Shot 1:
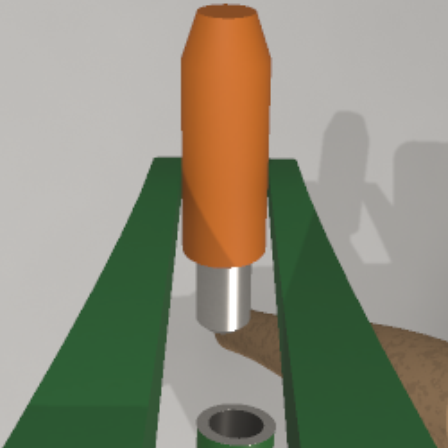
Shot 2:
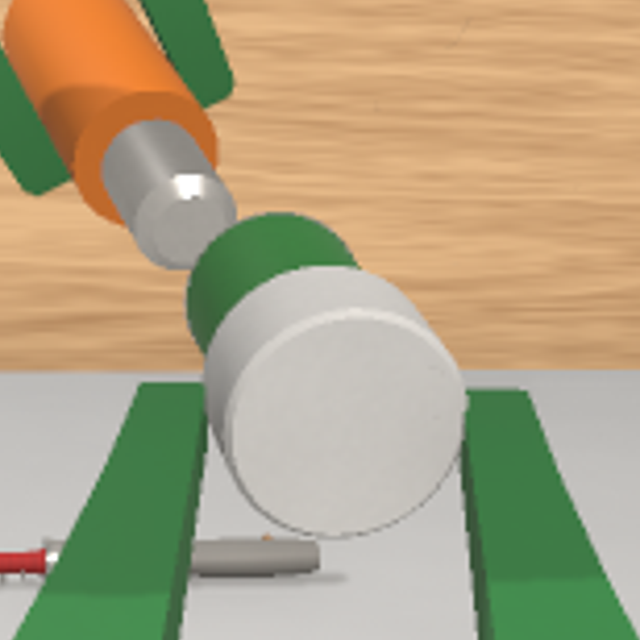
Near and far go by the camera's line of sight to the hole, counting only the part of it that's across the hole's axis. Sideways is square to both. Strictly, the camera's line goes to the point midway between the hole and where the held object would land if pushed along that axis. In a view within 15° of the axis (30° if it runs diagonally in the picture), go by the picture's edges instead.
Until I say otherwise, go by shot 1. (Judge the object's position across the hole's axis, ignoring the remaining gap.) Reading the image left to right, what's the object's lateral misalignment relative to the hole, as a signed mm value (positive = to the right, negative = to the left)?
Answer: -3.2 mm
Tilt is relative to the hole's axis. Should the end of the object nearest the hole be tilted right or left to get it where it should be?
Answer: left
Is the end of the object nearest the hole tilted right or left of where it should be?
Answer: right
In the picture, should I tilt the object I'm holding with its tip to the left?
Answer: Yes
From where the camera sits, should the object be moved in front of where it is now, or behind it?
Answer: behind
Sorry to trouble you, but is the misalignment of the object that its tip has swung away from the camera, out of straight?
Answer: Yes
